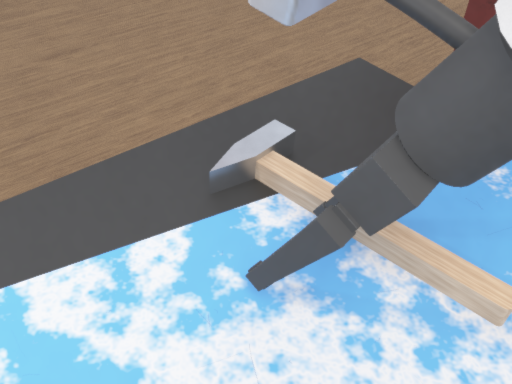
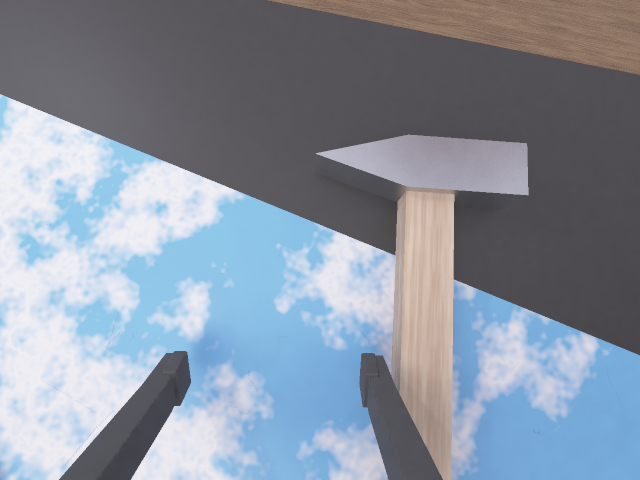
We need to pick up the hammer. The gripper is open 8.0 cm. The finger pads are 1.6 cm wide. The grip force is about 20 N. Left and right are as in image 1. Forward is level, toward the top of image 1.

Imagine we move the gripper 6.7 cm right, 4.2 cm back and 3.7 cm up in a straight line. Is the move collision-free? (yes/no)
yes
